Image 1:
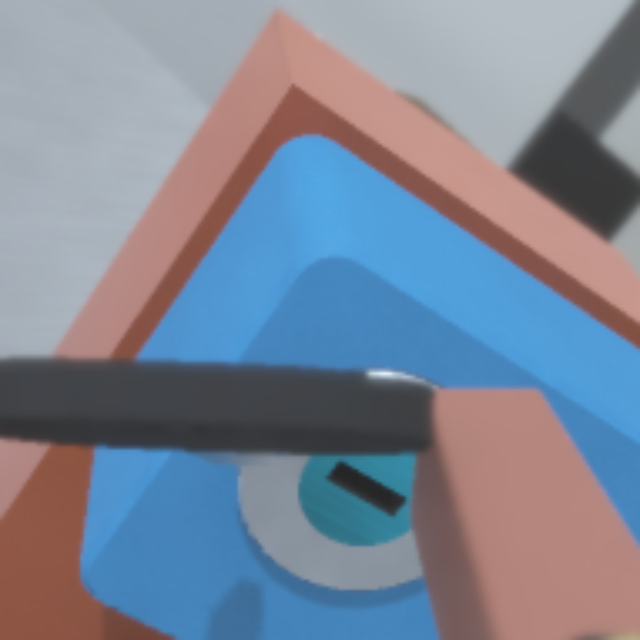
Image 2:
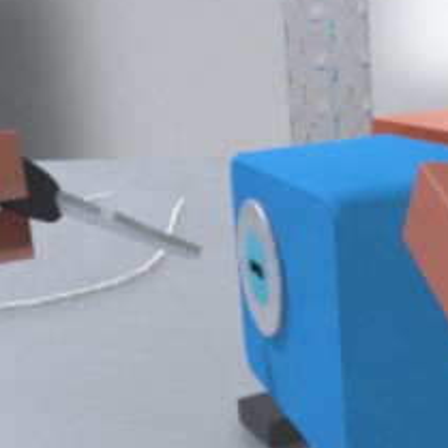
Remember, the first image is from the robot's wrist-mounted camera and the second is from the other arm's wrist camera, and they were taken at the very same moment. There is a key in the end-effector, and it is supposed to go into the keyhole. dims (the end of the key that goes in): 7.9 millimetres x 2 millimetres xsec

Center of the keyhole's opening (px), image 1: (366, 488)
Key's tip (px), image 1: (259, 455)
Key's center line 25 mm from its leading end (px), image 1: (231, 437)
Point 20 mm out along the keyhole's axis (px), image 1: (389, 606)
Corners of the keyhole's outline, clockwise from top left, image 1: (339, 459), (408, 498), (393, 517), (324, 478)
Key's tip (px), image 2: (201, 253)
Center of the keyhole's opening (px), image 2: (256, 268)
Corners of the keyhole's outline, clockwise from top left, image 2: (249, 256), (263, 267), (264, 281), (250, 269)
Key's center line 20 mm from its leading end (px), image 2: (108, 219)
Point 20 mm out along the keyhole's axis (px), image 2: (151, 285)
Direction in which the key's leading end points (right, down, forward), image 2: [0.93, 0.34, -0.10]
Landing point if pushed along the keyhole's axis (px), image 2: (236, 248)
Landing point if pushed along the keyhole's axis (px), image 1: (256, 418)

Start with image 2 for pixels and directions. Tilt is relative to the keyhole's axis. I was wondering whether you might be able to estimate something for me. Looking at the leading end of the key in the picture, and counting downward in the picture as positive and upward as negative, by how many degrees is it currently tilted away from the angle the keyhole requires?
+29°

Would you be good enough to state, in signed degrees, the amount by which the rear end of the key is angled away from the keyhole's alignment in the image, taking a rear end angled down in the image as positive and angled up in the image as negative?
-29°

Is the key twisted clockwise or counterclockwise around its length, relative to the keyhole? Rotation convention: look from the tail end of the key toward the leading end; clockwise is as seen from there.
Counterclockwise

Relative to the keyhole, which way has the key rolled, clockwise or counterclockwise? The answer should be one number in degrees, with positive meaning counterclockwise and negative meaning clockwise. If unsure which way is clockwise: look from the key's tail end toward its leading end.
32

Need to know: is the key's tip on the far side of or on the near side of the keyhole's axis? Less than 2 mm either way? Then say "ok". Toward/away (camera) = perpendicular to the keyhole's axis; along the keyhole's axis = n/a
Far side

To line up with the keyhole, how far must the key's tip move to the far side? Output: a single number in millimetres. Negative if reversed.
-13.0

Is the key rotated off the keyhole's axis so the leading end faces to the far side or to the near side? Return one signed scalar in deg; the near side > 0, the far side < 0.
18

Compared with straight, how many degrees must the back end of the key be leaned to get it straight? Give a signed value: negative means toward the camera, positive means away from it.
-18°
